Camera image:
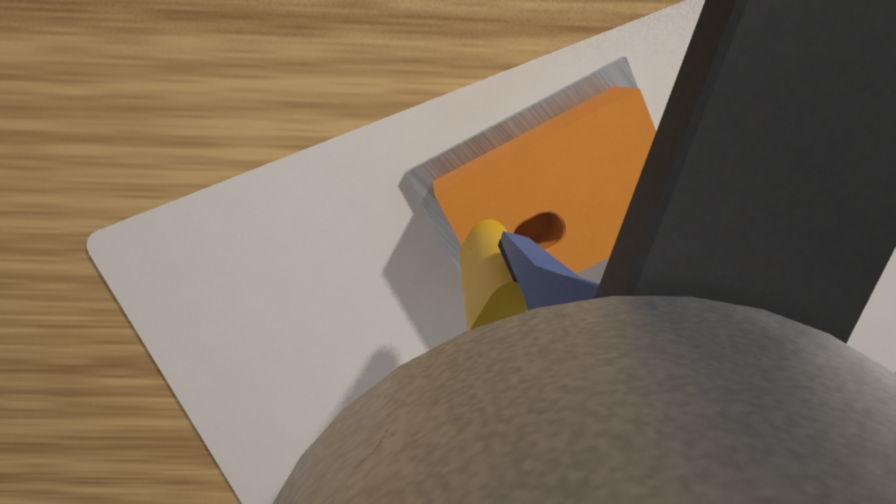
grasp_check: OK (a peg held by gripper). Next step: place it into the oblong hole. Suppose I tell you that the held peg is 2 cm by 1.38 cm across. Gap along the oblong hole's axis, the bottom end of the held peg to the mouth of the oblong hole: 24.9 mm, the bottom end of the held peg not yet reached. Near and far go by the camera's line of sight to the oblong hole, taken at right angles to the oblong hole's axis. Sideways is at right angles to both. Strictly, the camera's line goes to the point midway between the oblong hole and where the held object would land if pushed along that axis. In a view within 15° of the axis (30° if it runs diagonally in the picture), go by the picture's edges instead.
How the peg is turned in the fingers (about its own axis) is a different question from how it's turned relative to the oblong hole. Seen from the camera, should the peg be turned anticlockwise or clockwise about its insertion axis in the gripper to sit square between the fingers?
Anticlockwise
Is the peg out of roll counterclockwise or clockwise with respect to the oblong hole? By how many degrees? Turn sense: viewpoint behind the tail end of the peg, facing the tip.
counterclockwise, 32°
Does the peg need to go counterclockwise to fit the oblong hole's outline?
No
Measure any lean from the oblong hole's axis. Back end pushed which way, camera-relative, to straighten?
Away from the camera.
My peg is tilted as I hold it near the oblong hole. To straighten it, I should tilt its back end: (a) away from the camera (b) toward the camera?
a
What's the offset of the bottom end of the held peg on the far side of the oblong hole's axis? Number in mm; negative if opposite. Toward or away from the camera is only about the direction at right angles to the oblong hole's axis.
-15.0
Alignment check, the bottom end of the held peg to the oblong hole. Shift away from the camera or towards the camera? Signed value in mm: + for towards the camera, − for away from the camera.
-15.0
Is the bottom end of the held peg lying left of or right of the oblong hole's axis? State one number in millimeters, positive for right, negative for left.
-19.7
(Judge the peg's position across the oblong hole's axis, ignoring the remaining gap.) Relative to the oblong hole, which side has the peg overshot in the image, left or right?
Left
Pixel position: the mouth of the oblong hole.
(538, 234)
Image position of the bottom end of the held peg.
(483, 246)
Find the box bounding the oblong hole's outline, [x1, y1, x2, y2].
[513, 213, 564, 255]
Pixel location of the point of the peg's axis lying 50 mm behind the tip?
(495, 281)
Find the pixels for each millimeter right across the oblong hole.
2.6
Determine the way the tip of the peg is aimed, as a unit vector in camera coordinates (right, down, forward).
[0.02, -0.20, 0.98]
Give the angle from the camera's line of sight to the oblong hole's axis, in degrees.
20°
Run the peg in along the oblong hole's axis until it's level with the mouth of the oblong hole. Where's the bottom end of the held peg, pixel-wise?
(476, 227)
